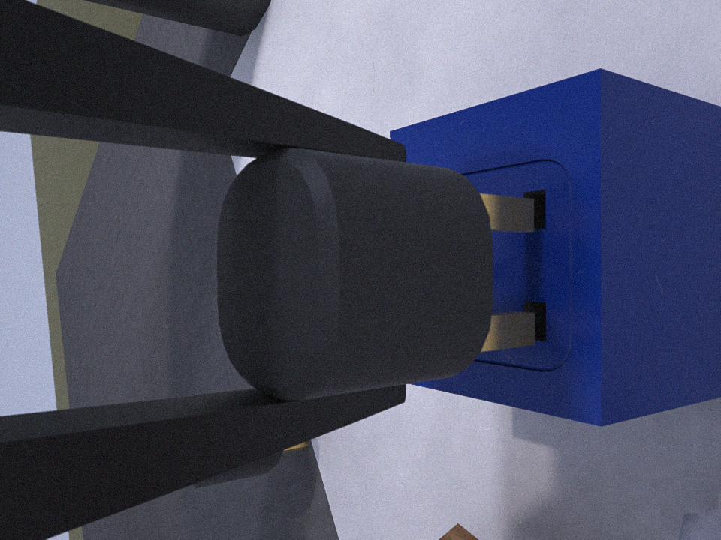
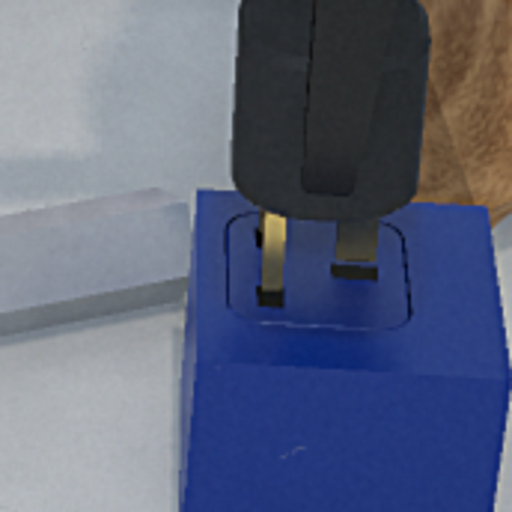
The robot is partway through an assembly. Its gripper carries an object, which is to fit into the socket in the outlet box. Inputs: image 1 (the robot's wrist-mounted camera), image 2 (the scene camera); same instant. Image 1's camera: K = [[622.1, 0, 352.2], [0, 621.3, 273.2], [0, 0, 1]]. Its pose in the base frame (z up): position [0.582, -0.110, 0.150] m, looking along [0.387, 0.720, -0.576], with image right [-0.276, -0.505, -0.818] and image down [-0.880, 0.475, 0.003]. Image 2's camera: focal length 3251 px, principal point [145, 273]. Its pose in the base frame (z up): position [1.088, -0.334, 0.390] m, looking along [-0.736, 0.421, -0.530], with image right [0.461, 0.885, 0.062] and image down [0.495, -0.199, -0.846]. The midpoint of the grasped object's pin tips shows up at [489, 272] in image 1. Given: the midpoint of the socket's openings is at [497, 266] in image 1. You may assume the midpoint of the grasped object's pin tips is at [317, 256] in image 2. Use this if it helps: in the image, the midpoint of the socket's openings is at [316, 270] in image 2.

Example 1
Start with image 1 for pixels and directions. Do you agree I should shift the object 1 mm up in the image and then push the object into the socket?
Yes. It's already straight, so go ahead.
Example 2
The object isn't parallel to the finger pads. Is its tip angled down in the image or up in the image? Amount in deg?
up, 0.5°
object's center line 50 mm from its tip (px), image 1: [282, 274]
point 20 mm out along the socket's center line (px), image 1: [426, 265]
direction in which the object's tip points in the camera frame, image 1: [0.80, -0.01, 0.60]
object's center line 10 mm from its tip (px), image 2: [320, 213]
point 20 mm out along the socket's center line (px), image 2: [326, 183]
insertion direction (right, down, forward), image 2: [-0.06, 0.85, 0.53]
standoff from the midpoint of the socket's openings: 2 mm
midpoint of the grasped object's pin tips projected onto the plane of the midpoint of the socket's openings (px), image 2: [316, 266]
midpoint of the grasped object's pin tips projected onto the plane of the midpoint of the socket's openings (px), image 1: [498, 272]
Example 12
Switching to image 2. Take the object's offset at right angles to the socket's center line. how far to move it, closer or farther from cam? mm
closer, 1 mm
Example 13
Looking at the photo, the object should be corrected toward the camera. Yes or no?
Yes
